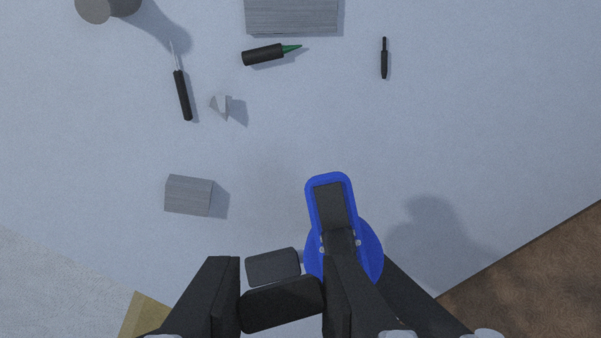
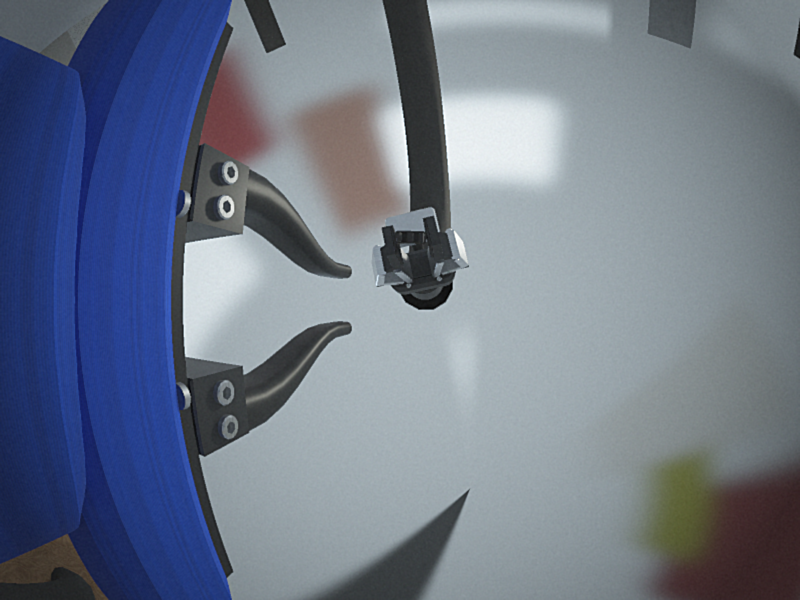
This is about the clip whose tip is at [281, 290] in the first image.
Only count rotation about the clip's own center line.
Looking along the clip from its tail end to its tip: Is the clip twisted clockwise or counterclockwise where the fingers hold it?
Counterclockwise
